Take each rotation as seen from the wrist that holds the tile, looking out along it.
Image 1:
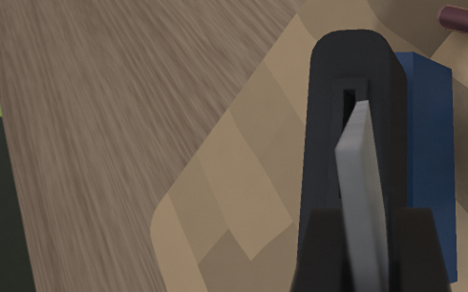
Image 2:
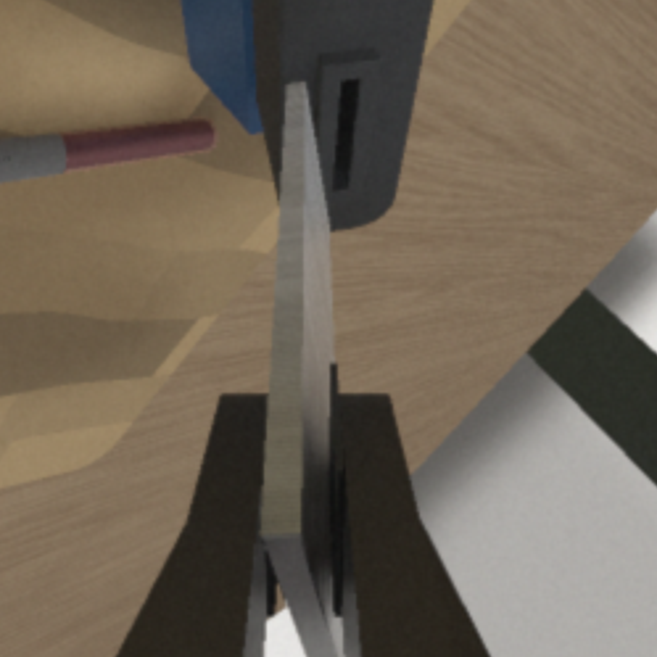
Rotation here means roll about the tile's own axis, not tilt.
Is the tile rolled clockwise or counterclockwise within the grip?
Counterclockwise
